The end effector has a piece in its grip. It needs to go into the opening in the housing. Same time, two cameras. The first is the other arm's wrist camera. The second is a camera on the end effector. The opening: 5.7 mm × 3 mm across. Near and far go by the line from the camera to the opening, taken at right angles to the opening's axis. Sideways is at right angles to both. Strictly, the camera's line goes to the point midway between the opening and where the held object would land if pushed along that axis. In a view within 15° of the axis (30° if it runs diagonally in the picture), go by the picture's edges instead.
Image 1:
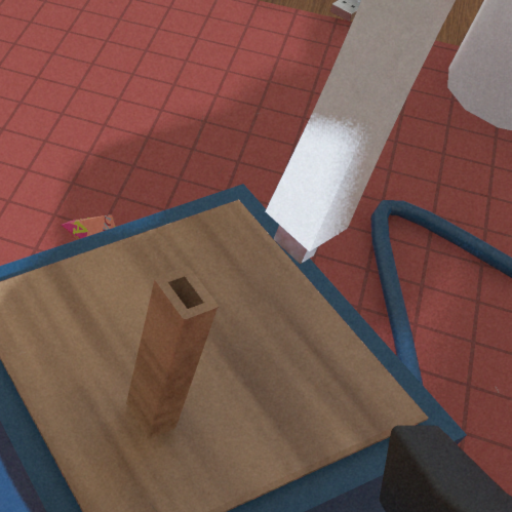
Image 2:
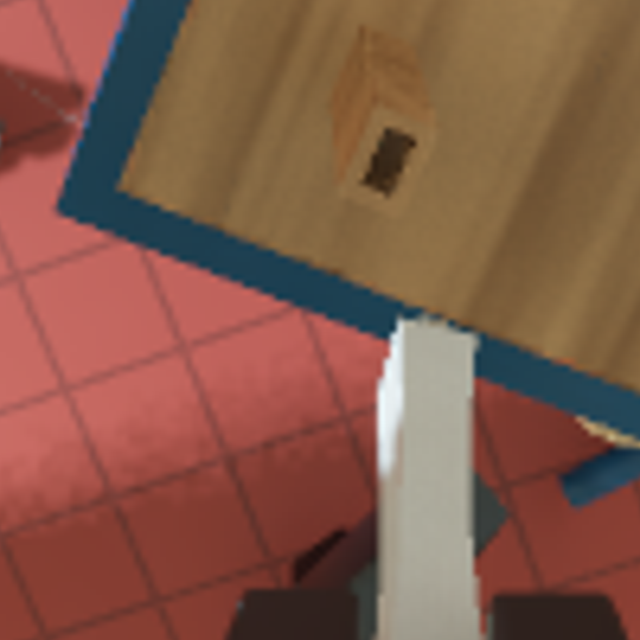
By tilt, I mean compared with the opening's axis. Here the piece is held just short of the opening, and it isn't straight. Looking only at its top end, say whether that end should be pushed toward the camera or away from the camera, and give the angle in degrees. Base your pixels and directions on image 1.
Away from the camera, 4°
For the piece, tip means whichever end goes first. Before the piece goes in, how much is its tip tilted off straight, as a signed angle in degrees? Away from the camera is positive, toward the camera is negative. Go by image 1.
+4°
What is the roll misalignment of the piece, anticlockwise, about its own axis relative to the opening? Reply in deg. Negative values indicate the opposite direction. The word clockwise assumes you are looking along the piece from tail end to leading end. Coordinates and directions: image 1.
+9
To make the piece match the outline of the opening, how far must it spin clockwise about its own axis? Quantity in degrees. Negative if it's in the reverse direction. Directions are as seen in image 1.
+9
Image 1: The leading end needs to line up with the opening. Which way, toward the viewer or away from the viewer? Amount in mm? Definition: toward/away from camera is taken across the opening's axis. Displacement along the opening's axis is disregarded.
Away, 1.5 mm
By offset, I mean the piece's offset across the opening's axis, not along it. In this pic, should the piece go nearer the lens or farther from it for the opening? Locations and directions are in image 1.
Farther
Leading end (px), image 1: (293, 248)
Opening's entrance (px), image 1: (186, 292)
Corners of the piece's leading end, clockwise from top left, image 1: (273, 239), (285, 231), (313, 256), (300, 264)
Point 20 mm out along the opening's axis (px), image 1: (214, 193)
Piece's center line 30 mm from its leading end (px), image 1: (384, 50)
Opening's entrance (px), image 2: (388, 162)
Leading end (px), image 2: (425, 344)
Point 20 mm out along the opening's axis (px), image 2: (400, 225)
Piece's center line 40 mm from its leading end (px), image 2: (425, 562)
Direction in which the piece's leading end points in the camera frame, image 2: [0.10, -0.42, 0.90]
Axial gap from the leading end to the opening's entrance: 16.2 mm
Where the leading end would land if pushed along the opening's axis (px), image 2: (414, 284)
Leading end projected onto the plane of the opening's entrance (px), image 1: (260, 323)
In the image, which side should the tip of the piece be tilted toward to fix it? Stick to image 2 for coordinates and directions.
Left
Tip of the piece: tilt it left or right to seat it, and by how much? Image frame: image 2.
Left by 4°
